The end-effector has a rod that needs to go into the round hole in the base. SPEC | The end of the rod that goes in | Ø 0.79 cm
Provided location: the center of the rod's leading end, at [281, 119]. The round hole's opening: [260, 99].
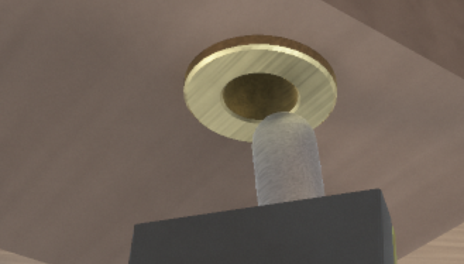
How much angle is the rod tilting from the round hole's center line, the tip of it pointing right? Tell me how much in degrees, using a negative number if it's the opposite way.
-6
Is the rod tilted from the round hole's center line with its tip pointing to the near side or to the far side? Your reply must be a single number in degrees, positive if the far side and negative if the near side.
1
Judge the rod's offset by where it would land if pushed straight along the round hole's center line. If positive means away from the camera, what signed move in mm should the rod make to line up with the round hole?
-1.8 mm
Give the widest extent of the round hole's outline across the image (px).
75
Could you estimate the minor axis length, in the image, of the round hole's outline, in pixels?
47
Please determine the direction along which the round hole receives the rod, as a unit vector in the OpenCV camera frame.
[0.00, -0.85, 0.52]
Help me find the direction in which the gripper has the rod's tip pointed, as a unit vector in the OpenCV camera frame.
[-0.11, -0.84, 0.53]
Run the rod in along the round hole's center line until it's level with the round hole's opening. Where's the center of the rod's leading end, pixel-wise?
[281, 108]
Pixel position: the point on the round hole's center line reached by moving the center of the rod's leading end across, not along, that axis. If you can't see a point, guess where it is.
[260, 110]
